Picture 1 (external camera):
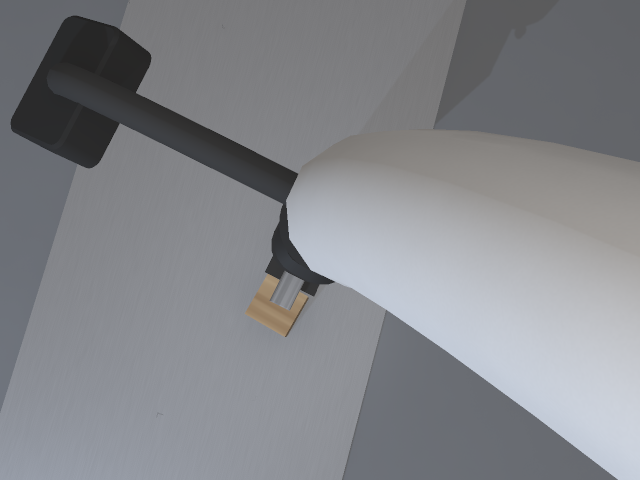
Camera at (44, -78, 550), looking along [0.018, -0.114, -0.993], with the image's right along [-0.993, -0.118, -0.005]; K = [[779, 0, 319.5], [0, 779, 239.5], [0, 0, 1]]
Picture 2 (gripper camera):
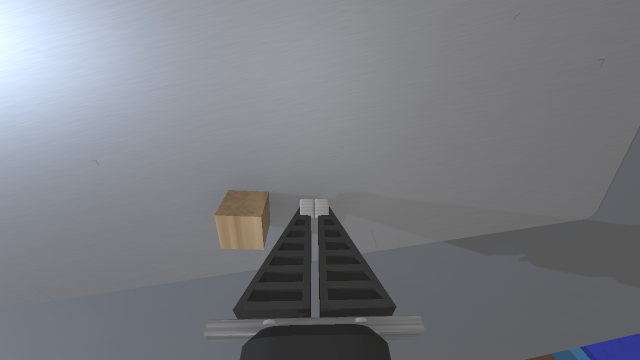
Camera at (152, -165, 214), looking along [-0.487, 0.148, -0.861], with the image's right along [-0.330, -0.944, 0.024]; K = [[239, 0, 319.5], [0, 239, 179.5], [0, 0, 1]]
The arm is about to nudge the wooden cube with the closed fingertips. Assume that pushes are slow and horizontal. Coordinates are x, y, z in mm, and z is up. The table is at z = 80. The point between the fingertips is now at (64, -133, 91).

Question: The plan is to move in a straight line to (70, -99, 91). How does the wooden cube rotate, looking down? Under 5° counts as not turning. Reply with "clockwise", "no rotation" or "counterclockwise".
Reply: no rotation
